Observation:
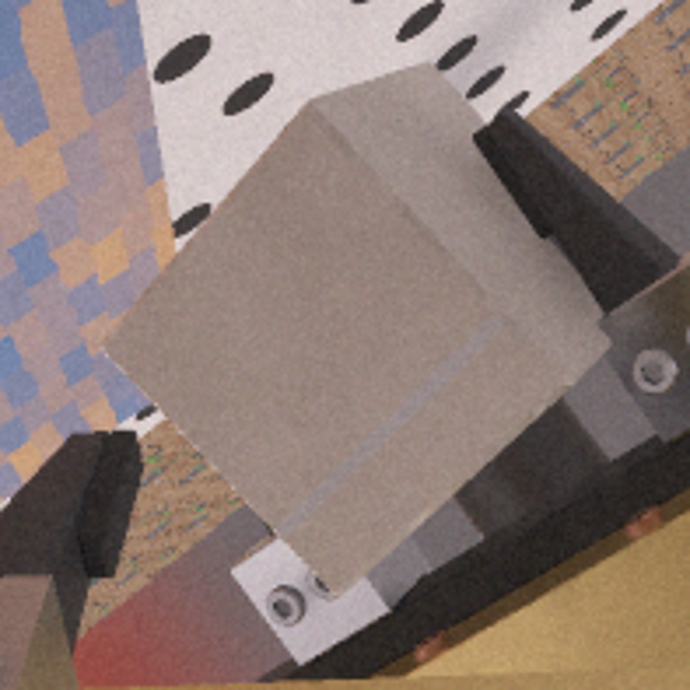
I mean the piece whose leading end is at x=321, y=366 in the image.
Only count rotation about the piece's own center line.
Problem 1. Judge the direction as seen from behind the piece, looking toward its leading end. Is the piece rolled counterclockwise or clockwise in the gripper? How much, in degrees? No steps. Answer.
clockwise, 9°
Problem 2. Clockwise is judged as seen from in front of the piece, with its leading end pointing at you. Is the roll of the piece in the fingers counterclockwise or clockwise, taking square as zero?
counterclockwise
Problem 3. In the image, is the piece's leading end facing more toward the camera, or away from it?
toward
